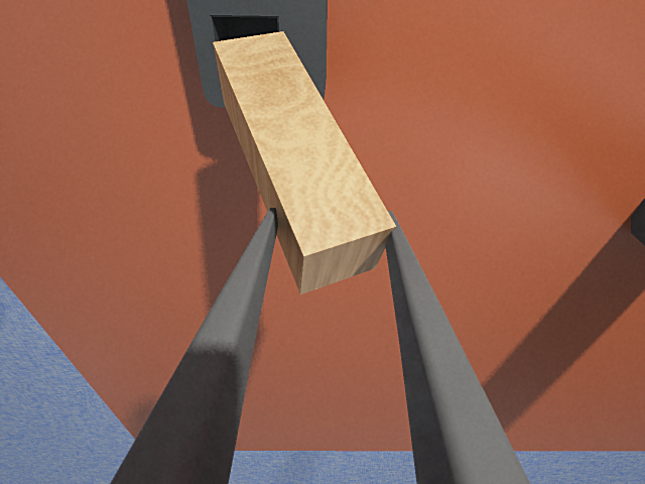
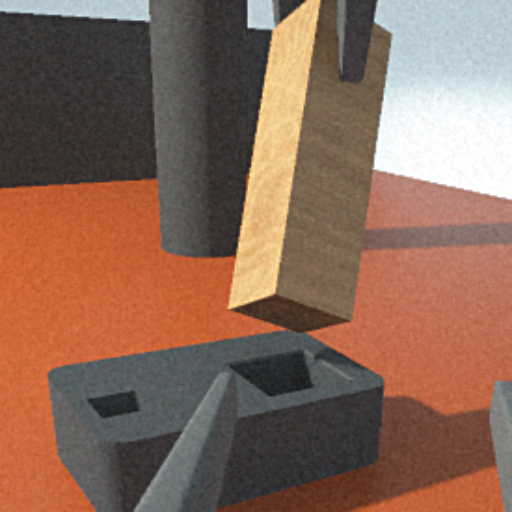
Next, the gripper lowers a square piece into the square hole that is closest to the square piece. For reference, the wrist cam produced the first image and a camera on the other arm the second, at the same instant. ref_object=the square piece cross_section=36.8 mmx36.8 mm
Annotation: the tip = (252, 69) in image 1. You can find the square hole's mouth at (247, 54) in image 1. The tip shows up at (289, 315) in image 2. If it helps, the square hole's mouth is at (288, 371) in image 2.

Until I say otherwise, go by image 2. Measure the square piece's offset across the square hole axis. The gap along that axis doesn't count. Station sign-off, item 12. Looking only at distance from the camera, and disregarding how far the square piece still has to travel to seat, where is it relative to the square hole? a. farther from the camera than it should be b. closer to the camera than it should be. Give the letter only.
a
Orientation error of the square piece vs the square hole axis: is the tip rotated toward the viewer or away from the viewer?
Toward
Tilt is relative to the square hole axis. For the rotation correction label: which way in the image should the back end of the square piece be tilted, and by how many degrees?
Left, 7°
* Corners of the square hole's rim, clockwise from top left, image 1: (211, 17), (276, 18), (280, 87), (221, 86)
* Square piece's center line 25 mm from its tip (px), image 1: (266, 99)
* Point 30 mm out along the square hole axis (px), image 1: (236, 65)
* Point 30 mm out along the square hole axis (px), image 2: (289, 300)
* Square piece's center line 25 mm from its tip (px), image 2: (298, 256)
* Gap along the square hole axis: 21.5 mm
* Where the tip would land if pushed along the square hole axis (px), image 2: (288, 364)
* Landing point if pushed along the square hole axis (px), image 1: (258, 61)
